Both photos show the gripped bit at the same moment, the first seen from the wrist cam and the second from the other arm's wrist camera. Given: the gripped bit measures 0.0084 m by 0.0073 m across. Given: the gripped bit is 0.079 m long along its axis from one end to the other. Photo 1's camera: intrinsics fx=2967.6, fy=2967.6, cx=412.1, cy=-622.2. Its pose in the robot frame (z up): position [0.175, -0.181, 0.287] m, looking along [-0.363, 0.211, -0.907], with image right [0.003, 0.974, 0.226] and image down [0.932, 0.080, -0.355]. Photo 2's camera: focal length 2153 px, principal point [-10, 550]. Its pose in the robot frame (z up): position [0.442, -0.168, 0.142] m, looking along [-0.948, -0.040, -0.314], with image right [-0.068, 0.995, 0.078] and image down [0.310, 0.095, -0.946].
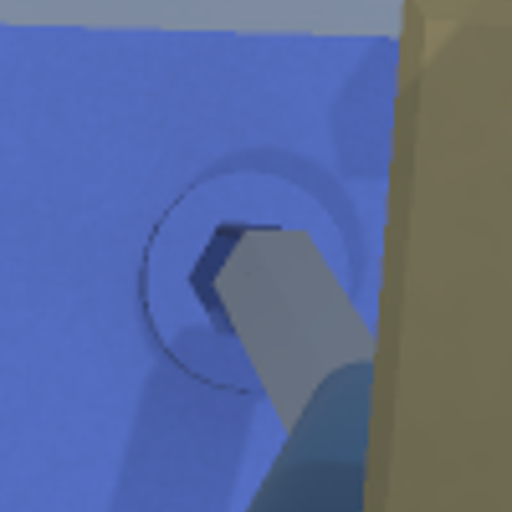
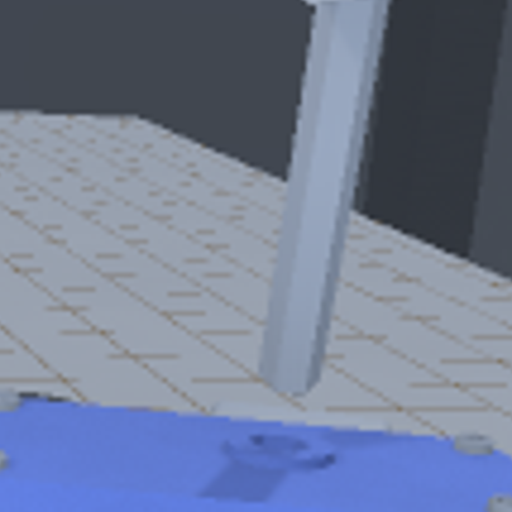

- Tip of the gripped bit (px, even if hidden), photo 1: [271, 280]
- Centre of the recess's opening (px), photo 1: [248, 279]
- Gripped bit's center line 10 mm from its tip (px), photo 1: [297, 327]
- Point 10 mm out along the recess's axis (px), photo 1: [274, 267]
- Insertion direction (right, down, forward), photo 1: [-0.23, 0.35, 0.91]
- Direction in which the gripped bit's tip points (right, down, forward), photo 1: [-0.22, -0.01, 0.98]
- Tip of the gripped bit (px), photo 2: [288, 379]
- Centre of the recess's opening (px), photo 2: [279, 442]
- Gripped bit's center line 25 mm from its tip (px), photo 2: [315, 217]
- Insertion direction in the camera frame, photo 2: [-0.08, 0.95, 0.31]
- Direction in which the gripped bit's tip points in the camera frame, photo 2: [-0.05, 0.77, 0.64]
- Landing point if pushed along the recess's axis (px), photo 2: [280, 444]
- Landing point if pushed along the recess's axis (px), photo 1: [248, 290]

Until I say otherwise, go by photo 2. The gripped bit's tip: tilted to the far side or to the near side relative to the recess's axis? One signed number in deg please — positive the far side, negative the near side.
21

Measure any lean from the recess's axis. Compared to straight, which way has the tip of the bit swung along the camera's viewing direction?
Away from the camera

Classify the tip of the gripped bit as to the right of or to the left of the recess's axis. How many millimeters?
0.1 mm right

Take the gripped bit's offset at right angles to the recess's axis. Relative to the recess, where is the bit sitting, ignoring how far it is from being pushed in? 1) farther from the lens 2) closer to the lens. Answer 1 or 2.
2

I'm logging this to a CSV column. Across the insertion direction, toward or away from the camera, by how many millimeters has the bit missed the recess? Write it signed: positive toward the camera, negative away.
0.8

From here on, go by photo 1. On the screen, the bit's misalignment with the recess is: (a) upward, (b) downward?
(b) downward

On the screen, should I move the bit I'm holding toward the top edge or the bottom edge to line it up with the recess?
top
